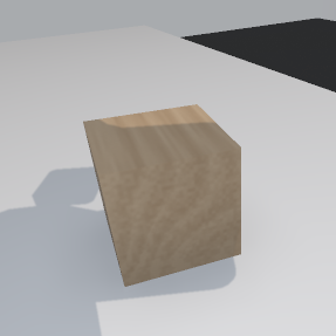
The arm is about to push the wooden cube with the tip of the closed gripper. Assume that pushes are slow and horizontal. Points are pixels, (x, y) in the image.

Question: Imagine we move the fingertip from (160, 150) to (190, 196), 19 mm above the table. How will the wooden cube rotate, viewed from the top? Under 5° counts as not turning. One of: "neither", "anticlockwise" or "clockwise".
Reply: clockwise
